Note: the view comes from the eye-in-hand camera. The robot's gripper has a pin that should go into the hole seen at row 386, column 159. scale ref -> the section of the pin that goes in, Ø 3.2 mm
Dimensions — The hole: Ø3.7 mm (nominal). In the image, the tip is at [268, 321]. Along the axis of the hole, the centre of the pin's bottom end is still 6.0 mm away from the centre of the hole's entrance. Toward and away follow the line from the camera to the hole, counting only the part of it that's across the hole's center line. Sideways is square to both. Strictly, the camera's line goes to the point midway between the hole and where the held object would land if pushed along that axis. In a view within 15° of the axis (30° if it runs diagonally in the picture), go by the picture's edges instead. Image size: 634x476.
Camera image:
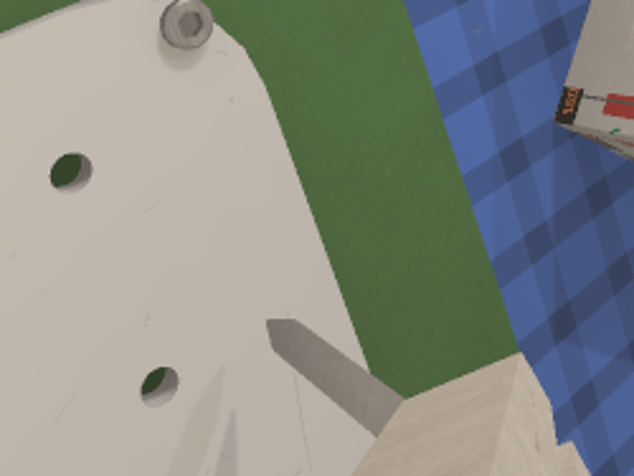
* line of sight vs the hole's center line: 30°
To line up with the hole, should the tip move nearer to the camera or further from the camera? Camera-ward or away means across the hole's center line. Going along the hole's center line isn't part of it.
nearer
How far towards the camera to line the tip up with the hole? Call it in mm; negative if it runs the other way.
1.7
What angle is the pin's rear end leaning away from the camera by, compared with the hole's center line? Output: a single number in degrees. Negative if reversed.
-5
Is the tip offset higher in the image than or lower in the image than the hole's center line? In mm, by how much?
higher, 9.9 mm
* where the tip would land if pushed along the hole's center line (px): [241, 303]
